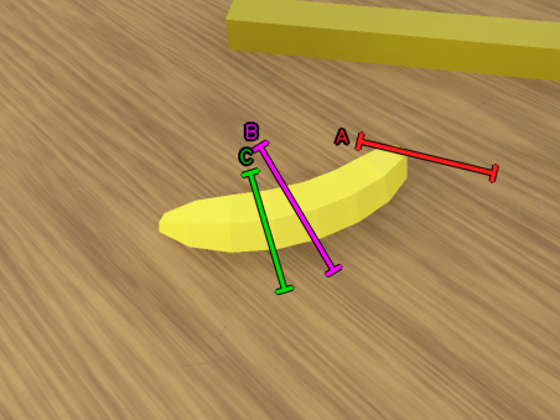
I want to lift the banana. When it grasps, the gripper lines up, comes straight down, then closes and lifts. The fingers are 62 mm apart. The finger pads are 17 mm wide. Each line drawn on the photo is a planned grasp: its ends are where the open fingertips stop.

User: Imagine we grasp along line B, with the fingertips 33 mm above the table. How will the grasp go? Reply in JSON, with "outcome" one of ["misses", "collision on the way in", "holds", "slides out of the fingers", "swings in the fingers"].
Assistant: {"outcome": "misses"}
